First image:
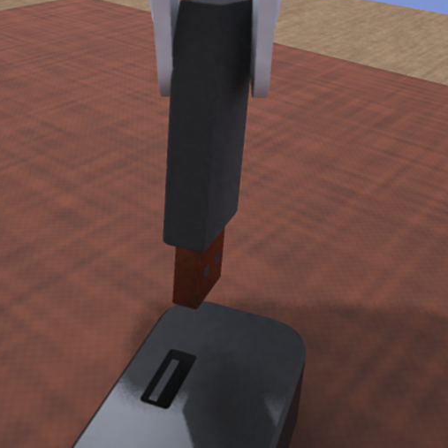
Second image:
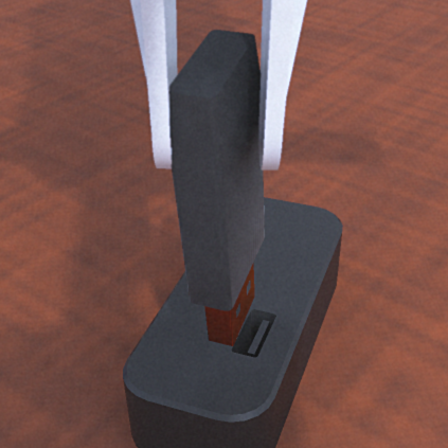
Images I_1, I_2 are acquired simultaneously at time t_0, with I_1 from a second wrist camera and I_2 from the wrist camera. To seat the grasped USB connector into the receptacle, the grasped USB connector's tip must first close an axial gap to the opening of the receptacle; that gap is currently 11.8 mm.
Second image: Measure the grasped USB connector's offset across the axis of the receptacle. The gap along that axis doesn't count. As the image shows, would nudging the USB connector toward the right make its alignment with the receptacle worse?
No

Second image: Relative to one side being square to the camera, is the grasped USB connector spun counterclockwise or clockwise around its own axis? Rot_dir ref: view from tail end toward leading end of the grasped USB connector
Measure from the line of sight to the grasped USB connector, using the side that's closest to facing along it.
clockwise

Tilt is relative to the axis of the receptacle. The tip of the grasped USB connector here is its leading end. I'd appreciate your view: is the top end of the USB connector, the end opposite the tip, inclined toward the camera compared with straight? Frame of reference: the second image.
Yes

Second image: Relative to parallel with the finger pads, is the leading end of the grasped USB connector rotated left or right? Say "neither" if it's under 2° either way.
right

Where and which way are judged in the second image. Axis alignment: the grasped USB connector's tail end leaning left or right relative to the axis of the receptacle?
left

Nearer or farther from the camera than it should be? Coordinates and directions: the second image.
nearer

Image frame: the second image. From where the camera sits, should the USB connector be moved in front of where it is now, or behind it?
behind

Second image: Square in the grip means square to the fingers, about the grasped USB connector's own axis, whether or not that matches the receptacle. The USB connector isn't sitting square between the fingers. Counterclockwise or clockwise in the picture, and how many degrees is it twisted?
Clockwise, 19.2°

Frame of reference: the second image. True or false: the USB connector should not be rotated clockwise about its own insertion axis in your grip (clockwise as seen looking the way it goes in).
True
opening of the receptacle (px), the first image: [169, 377]
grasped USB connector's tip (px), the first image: [197, 290]
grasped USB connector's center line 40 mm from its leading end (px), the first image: [214, 58]
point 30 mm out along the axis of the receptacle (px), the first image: [169, 228]
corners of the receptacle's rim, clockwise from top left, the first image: [170, 348], [197, 356], [168, 410], [138, 400]
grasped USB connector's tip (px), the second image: [232, 318]
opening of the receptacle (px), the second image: [254, 332]
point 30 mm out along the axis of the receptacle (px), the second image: [256, 200]
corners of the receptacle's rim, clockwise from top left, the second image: [251, 308], [277, 314], [257, 358], [230, 351]
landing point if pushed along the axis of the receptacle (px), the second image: [232, 366]
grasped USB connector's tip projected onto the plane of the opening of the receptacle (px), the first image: [196, 341]
